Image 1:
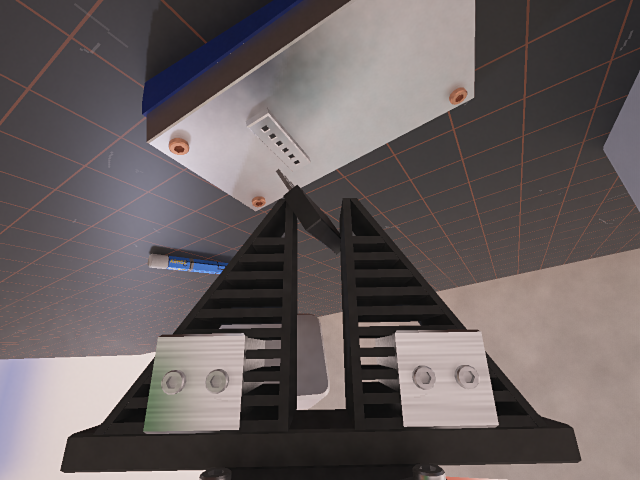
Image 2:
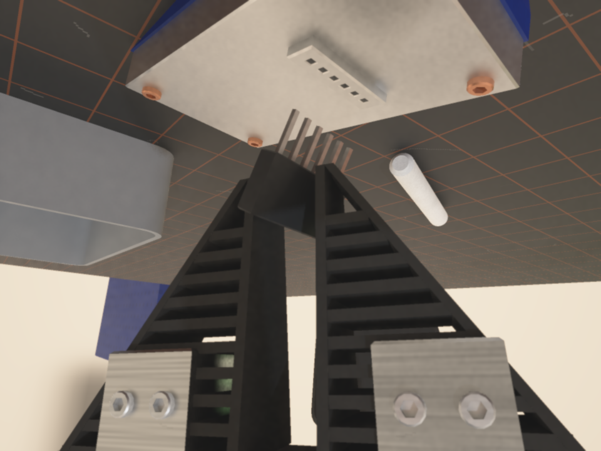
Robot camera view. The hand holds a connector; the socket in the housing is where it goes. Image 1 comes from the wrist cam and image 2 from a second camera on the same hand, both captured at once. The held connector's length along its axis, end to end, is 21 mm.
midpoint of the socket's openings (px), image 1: [282, 147]
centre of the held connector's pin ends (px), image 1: [292, 185]
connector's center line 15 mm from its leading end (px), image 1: [318, 223]
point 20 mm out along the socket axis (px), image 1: [296, 202]
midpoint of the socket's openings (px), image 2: [339, 83]
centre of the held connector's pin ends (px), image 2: [325, 130]
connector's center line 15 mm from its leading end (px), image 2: [296, 199]
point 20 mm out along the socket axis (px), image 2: [324, 173]
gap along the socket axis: 0.0122 m
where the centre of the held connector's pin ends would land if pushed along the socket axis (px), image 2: [334, 75]
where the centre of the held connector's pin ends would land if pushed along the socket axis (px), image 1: [284, 154]
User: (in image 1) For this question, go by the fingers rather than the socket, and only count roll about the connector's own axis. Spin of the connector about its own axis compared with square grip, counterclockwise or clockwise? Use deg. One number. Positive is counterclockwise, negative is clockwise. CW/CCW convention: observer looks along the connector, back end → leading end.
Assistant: 24
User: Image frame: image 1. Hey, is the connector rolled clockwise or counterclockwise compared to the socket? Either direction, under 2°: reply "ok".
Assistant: clockwise
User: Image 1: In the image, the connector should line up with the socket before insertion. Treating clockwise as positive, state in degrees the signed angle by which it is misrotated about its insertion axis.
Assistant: +3°
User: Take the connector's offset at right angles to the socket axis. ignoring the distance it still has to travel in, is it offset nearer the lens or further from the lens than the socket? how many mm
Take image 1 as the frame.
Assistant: further from the lens, 3.0 mm
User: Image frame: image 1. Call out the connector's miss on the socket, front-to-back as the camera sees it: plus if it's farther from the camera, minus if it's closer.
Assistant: +3.0 mm
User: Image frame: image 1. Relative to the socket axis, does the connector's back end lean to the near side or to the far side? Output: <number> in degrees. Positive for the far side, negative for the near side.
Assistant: -3
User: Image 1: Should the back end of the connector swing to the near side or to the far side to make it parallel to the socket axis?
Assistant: far side
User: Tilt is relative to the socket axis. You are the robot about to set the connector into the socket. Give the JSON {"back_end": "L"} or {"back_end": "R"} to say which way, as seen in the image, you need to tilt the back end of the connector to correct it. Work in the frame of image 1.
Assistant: {"back_end": "L"}
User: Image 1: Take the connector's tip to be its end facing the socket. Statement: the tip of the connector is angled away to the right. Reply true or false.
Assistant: false
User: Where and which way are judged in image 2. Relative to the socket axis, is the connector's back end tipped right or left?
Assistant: left
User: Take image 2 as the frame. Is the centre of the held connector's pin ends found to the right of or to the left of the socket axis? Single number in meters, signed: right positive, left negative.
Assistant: -0.0013
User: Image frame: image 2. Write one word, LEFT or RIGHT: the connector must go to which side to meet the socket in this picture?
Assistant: RIGHT
